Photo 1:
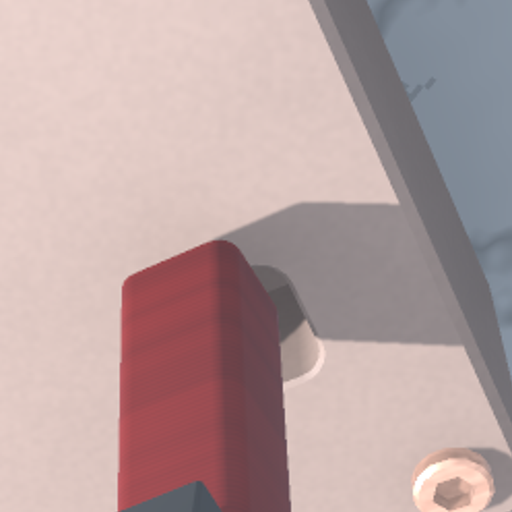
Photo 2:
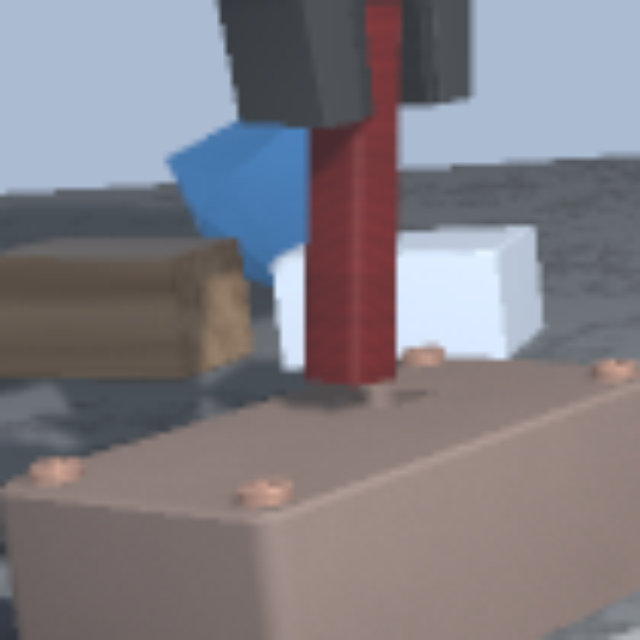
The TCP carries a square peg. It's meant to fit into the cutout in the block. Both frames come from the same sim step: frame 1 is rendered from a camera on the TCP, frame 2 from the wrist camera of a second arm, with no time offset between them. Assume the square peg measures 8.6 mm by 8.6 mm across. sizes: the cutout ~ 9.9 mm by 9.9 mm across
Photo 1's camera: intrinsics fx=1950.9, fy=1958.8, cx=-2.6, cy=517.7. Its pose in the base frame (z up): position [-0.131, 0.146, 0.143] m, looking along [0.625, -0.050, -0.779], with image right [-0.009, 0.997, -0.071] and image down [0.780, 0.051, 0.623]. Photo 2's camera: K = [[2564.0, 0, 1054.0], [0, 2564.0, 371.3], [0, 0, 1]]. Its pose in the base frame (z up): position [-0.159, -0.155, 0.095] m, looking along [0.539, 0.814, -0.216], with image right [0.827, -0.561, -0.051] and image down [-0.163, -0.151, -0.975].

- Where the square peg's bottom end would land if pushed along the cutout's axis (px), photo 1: (199, 274)
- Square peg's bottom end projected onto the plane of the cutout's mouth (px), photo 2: (353, 407)
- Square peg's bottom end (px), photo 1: (200, 302)
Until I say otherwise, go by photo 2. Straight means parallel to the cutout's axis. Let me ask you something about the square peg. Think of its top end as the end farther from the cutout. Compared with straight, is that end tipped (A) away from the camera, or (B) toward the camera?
A
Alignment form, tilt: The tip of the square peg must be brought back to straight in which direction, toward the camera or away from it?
The tip must be brought back 3.2° away from the camera.
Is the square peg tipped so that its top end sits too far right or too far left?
right
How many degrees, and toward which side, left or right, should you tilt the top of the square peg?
6.9 degrees, left
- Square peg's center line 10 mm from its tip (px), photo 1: (202, 403)
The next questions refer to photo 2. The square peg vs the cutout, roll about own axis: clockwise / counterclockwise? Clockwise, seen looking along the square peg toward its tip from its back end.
Counterclockwise
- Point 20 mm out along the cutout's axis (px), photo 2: (368, 240)
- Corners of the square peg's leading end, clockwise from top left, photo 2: (299, 379), (345, 372), (400, 379), (355, 386)
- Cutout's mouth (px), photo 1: (237, 340)
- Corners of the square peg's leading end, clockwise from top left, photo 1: (112, 282), (228, 232), (286, 321), (172, 367)
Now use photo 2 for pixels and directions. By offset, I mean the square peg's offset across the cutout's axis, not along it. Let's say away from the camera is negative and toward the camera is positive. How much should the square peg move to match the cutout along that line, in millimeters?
-4.6 mm
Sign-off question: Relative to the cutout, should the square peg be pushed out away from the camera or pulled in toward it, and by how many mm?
Out away from the camera, 4.6 mm
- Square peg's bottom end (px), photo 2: (350, 379)
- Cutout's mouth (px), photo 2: (386, 396)
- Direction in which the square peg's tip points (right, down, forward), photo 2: [-0.05, 0.99, 0.13]
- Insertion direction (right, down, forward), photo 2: [0.05, 0.98, 0.22]
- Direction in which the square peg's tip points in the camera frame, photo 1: [0.06, -0.72, 0.69]
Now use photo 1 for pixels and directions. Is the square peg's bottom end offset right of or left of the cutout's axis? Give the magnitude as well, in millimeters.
Left, 2.5 mm
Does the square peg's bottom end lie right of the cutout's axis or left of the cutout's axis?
Left
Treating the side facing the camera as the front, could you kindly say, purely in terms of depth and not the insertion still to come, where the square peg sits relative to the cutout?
In front of it
